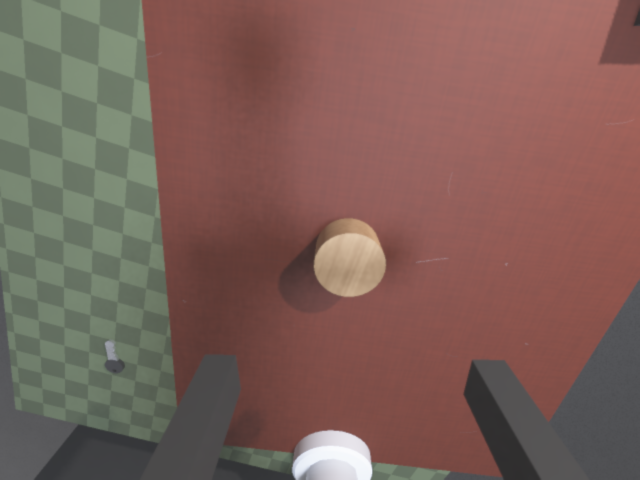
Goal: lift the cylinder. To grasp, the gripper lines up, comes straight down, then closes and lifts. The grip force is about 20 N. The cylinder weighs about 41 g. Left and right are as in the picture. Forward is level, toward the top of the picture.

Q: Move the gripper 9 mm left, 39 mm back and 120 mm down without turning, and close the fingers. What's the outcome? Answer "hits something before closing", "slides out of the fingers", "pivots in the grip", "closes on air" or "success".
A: closes on air
